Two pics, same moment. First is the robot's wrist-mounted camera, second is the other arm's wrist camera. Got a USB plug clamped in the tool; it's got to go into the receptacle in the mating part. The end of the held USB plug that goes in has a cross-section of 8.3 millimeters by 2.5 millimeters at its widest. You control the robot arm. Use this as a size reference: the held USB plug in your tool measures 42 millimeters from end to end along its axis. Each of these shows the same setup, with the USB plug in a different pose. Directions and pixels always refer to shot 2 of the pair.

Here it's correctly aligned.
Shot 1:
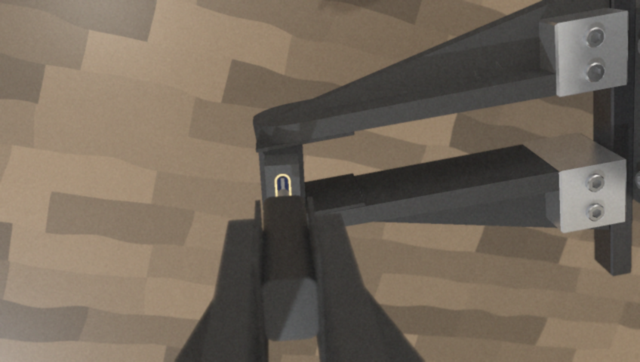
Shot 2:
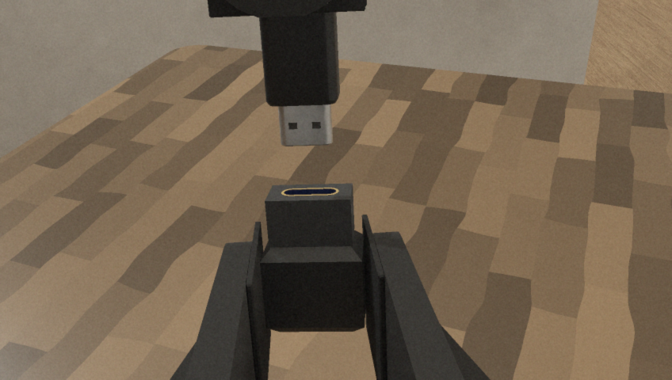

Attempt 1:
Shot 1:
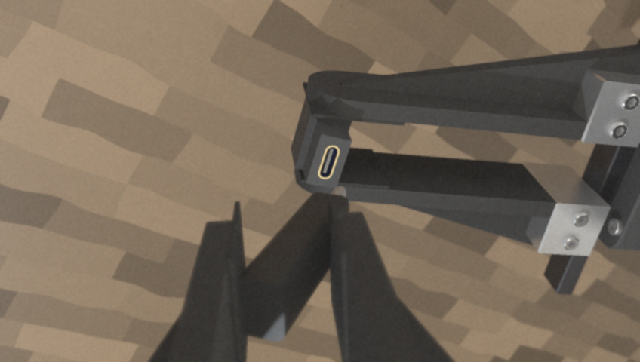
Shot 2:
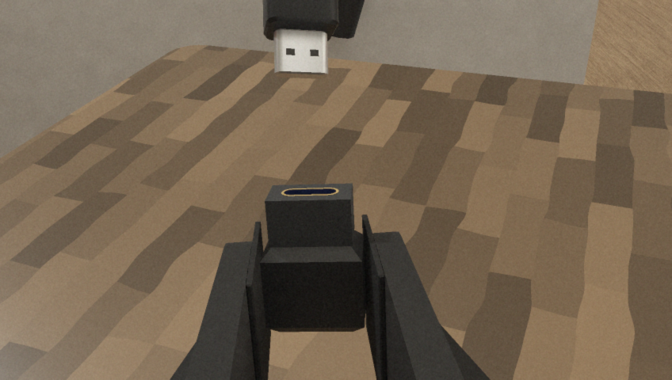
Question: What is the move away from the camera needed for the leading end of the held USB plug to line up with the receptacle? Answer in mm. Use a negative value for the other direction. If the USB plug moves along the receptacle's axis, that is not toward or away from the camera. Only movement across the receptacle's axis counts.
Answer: 0

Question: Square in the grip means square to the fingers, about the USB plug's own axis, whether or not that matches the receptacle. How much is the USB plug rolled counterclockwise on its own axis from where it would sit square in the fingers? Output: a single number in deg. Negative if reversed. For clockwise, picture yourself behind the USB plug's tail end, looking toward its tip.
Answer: -2

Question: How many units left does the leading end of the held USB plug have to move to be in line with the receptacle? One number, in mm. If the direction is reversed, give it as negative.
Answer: 0
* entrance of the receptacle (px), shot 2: [310, 192]
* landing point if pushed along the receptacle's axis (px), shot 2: [309, 192]
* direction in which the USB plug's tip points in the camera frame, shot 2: [0.03, 0.99, -0.14]
